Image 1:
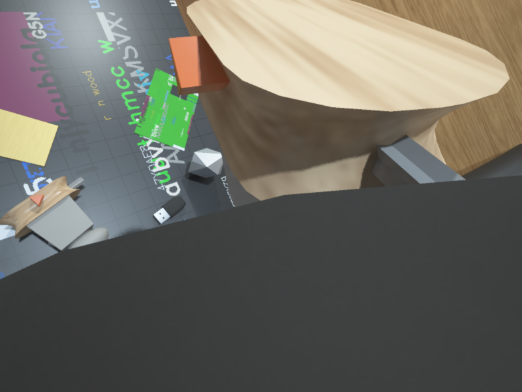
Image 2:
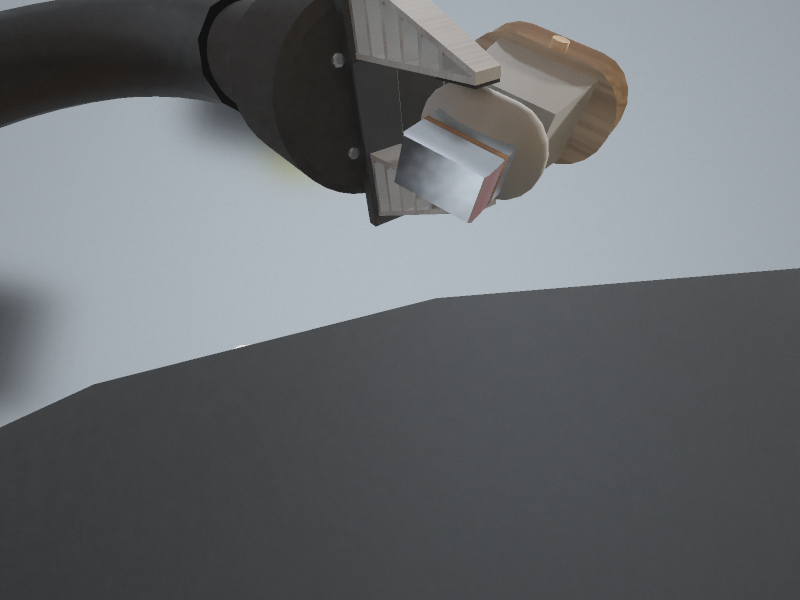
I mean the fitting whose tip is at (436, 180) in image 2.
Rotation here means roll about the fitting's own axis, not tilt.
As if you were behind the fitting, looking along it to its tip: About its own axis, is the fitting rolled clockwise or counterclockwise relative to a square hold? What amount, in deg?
counterclockwise, 19°
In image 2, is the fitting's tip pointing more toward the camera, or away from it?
toward
